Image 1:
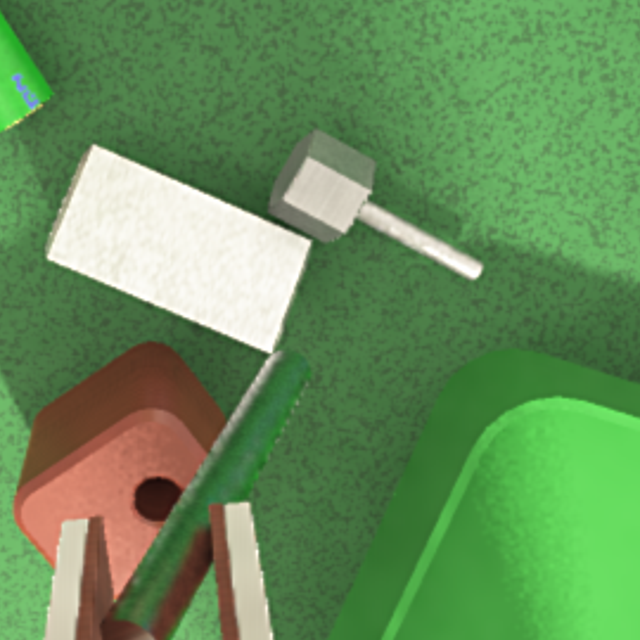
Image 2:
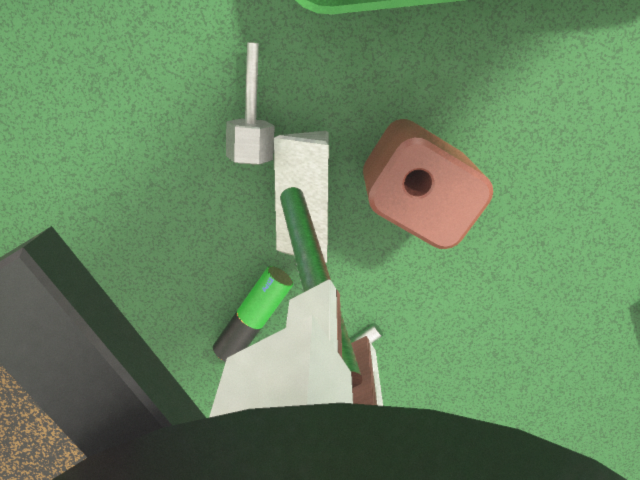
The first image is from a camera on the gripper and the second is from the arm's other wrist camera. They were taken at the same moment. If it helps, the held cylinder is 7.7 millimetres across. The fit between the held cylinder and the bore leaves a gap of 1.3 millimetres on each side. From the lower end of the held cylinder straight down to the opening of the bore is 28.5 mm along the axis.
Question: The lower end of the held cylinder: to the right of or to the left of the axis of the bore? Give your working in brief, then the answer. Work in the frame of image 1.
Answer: Tip at (288,371), bore at (158,501)
Gap along the axis ≈ 28.5 mm
Pushed straight in, it lands at (270,316)
Its miss has a component of 134.4 px to the right
Scale that way ≈ 5.18 px/mm
Offset = 134.4 / 5.18 = 25.9 mm
Answer: right
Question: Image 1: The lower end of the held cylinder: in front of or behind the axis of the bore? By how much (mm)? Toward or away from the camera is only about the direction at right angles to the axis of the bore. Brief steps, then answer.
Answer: Image 1: tip at (288,371), bore at (158,501)
Image 2: tip at (292,197), bore at (418,183)
Let g be the gap along the axis, d the offset away from image 1's camera, and s the offset to the right in image 1
s ≈ 26.0 mm
In image 1 it looks -21.0 mm out along the axis: 0.47 g + 0.88 d - 0.11 s = -21.0
In image 2 it looks -36.6 mm across the axis (right is positive): 1.0 d - 0.03 s = -36.6
Solving: g = 28.5 mm, d = -35.8 mm
Answer: 35.8 mm in front
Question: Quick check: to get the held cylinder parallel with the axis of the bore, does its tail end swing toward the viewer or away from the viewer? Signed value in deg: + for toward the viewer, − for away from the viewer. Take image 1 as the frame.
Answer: 2
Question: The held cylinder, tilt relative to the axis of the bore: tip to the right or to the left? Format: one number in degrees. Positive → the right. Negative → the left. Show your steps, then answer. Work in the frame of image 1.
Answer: Tip at (288,371)
50 mm back along its center line: (192,535)
If it were straight, that would be at (334,519)
The difference has a component of 142.1 px to the left
At about 8.14 px/mm, that's 142.1 / 8.14 = 17.5 mm
Its tail end leans asin(17.5 / 50) = 20° that way, so its tip points to the right
Answer: 20
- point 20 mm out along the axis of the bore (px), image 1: (159,552)
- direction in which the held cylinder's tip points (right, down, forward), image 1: [0.35, -0.42, 0.84]
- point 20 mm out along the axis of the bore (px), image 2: (427,200)
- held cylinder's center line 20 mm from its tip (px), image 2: (302,235)
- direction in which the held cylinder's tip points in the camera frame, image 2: [-0.20, -0.61, 0.77]
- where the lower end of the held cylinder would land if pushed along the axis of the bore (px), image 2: (297,173)
